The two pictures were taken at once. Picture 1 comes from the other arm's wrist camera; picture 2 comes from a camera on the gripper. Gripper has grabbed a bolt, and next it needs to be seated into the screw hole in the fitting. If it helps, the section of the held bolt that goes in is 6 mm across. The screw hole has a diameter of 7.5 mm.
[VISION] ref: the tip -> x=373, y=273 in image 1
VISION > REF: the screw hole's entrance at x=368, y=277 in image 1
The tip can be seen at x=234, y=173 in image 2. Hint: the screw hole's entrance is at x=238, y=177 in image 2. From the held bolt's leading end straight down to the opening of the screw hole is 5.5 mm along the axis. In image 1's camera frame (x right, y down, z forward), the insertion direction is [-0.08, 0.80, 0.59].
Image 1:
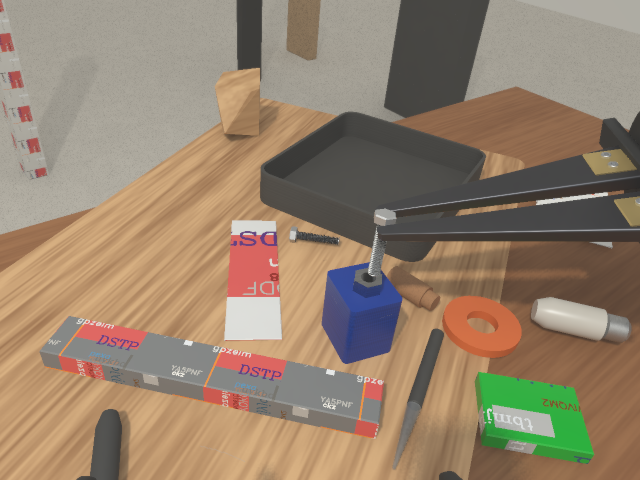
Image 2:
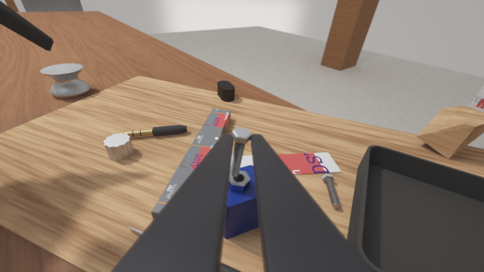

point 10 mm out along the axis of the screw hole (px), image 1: x=371, y=261
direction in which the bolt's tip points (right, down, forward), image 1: [-0.12, 0.86, 0.50]
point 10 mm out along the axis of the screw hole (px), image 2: x=239, y=166
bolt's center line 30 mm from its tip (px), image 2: x=241, y=135
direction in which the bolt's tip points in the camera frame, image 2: [-0.16, 0.79, 0.60]
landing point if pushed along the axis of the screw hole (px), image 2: x=233, y=179
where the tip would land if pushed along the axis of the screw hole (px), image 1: x=372, y=282
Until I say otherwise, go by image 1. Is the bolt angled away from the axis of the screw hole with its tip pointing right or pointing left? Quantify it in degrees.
left, 1°
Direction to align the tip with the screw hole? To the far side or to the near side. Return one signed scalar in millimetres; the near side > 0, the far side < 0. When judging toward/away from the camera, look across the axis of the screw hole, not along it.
-3.0
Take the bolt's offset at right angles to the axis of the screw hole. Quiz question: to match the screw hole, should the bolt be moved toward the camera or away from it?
Away from it
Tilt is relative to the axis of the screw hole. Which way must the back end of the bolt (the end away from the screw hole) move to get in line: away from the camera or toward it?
Toward it
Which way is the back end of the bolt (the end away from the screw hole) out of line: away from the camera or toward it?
Away from the camera
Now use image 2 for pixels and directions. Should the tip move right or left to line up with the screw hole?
right
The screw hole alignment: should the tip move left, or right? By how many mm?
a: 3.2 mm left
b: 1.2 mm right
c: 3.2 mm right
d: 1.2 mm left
c
